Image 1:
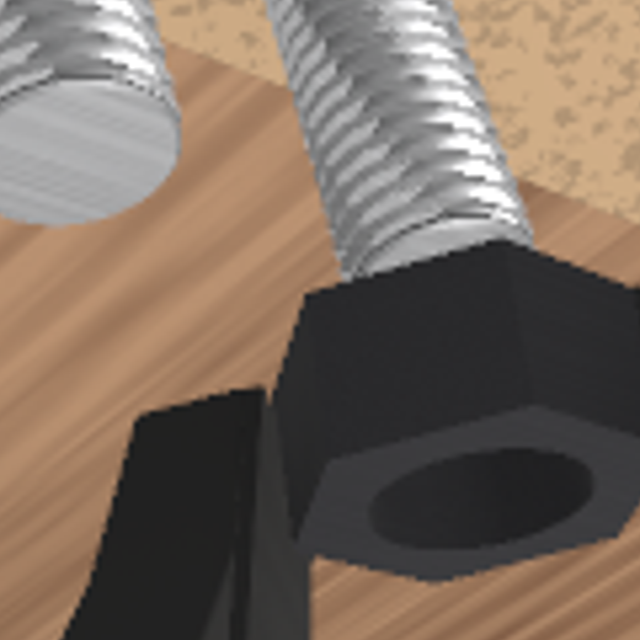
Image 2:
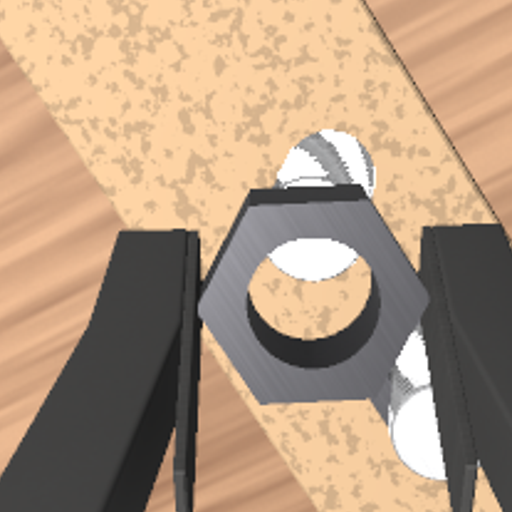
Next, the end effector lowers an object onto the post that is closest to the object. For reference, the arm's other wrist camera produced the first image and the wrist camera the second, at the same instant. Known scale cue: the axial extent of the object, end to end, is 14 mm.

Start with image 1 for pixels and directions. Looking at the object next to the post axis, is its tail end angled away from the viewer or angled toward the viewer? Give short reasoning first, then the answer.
If it were straight, the object would be seen about 58° from end-on
It's seen about 61° from end-on
Its tail end leans 61 - 58 = 3° away from the viewer, so its leading end points toward the viewer
Answer: away
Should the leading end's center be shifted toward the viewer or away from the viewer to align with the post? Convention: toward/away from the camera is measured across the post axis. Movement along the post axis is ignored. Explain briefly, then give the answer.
Image 1: leading end at (453, 340), post at (445, 282)
Image 2: leading end at (309, 279), post at (311, 230)
Let g be the gap along the axis, d the offset away from image 1's camera, and s the offset to the right in image 1
s ≈ -0.8 mm
In image 1 it looks 4.3 mm out along the axis: 0.83 g + 0.55 d = 4.3
In image 2 it looks 6.4 mm out along the axis: 0.25 g - 0.95 d + 0.2 s = 6.4
Solving: g = 8.3 mm, d = -4.7 mm
Answer: away
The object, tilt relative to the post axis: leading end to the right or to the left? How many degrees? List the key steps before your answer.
Leading end at (453, 340)
10 mm back along its center line: (473, 457)
If it were straight, that would be at (487, 450)
The difference has a component of 15.0 px to the left
At about 13.63 px/mm, that's 15.0 / 13.63 = 1.1 mm
Its tail end leans asin(1.1 / 10) = 6° that way, so its leading end points to the right
Answer: right, 6 degrees
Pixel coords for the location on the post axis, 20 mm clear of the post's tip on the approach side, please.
(512, 495)
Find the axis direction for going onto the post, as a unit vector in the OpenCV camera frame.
[-0.24, -0.82, 0.52]
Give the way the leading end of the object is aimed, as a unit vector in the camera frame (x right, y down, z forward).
[-0.15, -0.87, 0.47]
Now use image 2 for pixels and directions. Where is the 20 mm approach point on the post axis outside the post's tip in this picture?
(299, 267)
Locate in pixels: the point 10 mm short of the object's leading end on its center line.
(312, 297)
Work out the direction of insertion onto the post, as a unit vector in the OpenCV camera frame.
[0.10, -0.25, 0.96]
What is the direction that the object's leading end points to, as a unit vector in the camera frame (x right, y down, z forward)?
[-0.02, -0.21, 0.98]
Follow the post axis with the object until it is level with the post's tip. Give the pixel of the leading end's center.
(314, 263)
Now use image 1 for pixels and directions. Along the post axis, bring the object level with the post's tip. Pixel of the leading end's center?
(426, 253)
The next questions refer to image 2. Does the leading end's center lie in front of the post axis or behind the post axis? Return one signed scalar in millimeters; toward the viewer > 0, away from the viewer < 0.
-4.5
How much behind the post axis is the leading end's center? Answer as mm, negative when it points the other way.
4.5
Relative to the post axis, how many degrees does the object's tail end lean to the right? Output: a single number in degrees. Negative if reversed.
6
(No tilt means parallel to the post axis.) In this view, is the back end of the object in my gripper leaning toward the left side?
No
